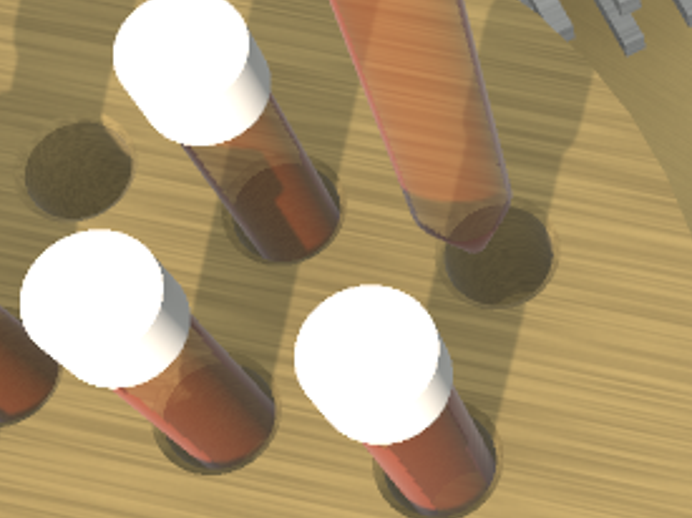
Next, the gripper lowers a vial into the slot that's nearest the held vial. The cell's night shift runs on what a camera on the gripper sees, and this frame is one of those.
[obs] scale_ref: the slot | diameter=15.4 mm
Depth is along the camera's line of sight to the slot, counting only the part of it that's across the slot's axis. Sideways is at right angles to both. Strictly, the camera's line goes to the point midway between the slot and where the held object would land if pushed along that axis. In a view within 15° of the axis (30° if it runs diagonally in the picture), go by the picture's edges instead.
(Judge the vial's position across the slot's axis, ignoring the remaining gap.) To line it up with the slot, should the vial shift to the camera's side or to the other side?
the other side

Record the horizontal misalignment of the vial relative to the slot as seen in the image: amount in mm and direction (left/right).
3 mm left

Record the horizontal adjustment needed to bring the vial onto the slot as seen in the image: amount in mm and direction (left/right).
3 mm right

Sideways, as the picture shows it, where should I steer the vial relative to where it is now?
Further right

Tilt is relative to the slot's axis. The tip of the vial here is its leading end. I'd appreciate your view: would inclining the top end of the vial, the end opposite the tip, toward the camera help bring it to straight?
Yes

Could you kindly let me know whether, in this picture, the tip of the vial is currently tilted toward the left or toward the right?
The tip is tilted toward the left.
